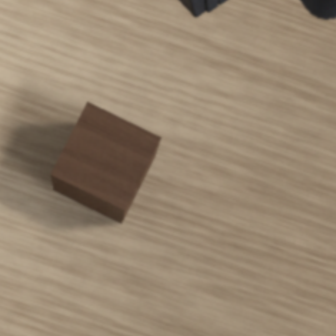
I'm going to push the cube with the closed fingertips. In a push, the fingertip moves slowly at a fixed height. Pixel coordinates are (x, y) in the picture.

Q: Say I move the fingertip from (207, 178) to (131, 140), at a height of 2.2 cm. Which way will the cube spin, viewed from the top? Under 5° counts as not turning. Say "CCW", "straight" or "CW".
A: CCW
